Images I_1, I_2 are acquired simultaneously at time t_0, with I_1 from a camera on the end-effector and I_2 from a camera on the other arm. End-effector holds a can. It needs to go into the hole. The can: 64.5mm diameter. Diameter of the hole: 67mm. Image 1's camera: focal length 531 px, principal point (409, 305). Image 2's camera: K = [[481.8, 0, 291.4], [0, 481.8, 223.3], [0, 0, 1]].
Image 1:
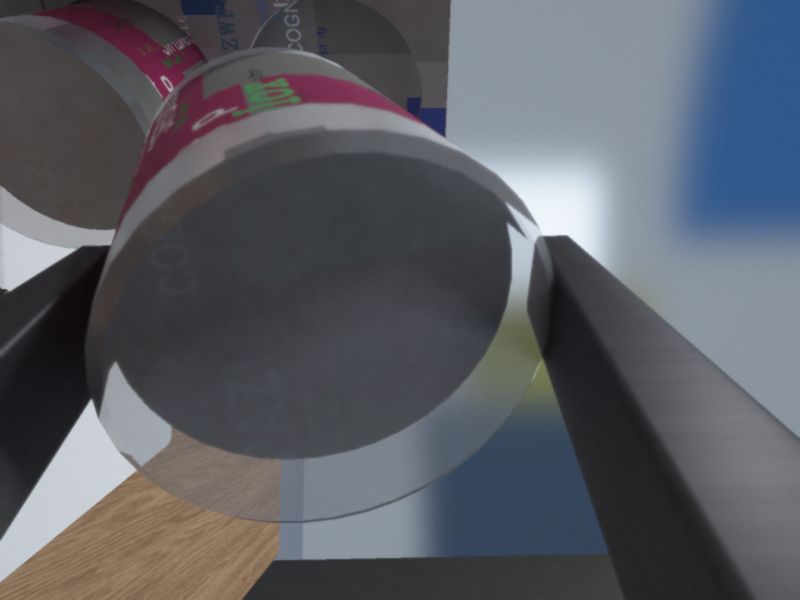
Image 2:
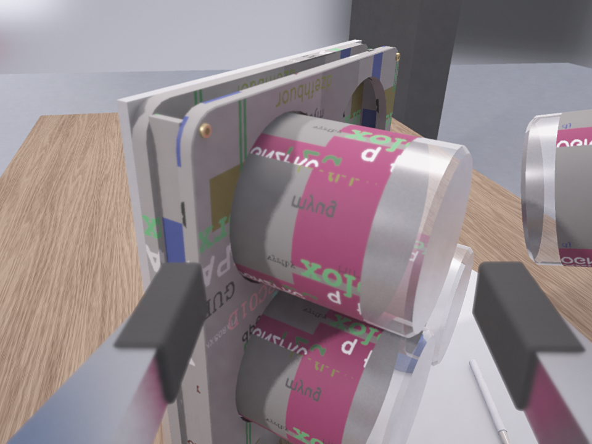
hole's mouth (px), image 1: (333, 96)
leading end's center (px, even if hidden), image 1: (282, 185)
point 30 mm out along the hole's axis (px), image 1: (324, 118)
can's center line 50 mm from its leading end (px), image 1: (317, 275)
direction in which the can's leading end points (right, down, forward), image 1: [-0.32, -0.51, 0.80]
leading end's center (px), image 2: (533, 190)
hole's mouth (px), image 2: (361, 145)
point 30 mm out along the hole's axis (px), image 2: (419, 157)
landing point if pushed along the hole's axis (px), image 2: (362, 153)
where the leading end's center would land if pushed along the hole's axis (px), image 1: (320, 105)

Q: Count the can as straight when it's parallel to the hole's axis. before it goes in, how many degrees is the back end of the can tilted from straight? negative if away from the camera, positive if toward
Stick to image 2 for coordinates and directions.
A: +8°

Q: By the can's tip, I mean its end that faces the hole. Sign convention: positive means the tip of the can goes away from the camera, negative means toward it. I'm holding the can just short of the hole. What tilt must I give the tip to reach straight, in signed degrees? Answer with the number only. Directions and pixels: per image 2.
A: -8

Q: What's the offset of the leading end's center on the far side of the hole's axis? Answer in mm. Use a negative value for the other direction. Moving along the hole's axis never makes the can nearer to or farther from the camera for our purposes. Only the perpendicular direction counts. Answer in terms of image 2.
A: 5

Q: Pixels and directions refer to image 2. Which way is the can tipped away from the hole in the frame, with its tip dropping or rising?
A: dropping

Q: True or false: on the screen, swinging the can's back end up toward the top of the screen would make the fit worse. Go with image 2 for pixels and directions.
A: True

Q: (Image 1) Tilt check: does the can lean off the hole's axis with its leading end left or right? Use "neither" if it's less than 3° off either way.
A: left

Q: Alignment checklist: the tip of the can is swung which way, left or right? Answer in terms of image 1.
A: left
